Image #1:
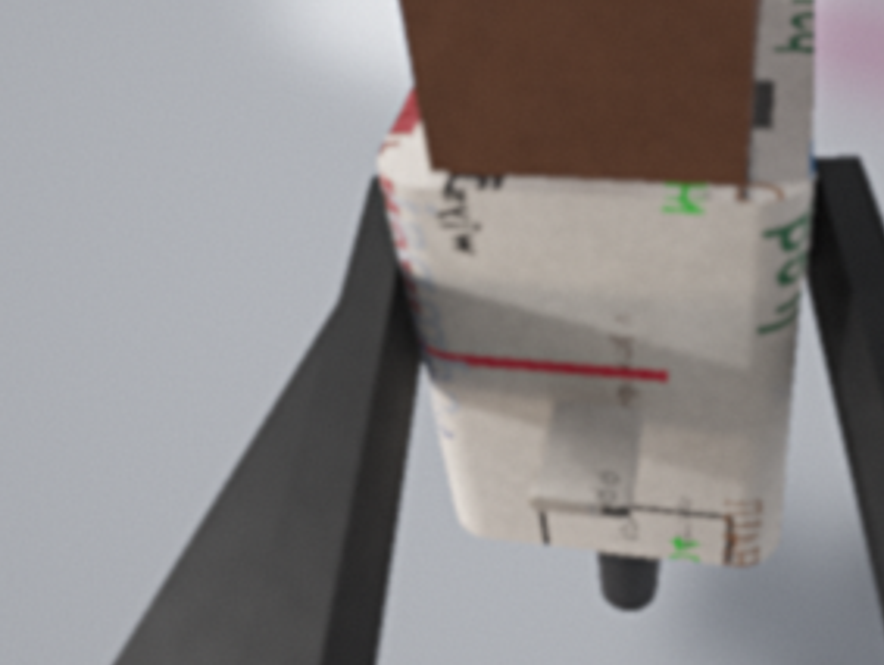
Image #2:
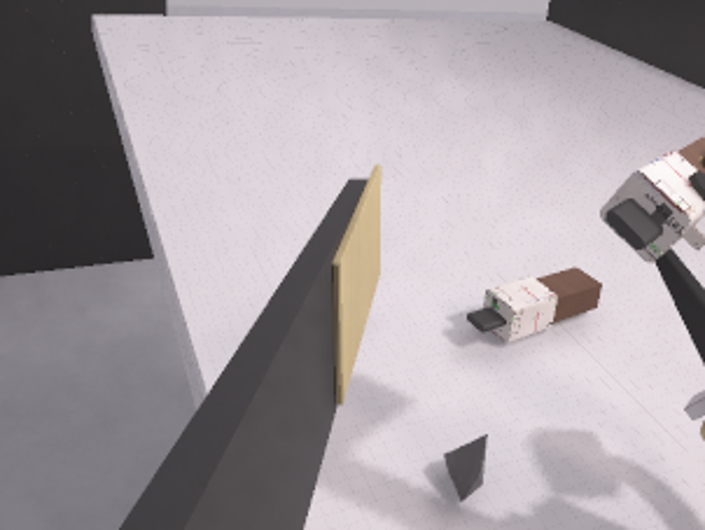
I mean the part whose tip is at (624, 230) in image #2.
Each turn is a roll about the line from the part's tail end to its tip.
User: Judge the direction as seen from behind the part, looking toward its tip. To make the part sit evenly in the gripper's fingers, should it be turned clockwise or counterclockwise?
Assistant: counterclockwise
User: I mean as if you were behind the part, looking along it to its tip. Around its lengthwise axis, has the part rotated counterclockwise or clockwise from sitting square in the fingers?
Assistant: clockwise
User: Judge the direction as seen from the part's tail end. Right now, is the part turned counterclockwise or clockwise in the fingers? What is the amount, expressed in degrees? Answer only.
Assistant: 9 deg clockwise
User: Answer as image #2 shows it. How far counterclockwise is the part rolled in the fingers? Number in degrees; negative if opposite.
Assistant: 9
